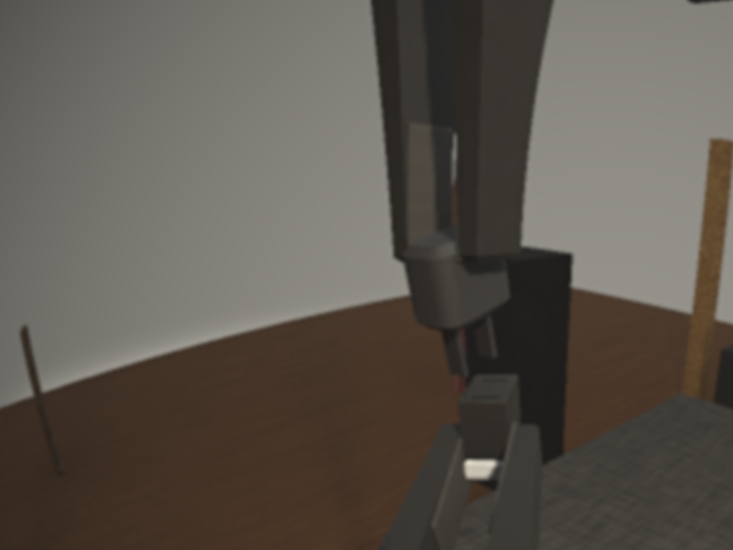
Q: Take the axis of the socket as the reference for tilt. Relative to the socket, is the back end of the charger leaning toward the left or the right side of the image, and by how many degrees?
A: Toward the left side, 6 degrees

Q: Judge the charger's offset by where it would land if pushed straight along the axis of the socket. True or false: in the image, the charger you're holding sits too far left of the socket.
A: True

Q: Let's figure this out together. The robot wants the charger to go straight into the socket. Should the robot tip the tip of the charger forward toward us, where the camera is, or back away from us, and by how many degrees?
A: Forward toward us, 8 degrees.

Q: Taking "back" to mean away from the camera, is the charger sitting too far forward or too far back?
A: too far back

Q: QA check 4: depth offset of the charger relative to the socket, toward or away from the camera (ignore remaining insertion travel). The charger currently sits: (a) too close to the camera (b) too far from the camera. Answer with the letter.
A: b

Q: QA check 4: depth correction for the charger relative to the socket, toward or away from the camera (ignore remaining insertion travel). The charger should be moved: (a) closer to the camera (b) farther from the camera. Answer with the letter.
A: a

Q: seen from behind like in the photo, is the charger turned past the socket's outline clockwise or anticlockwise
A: clockwise
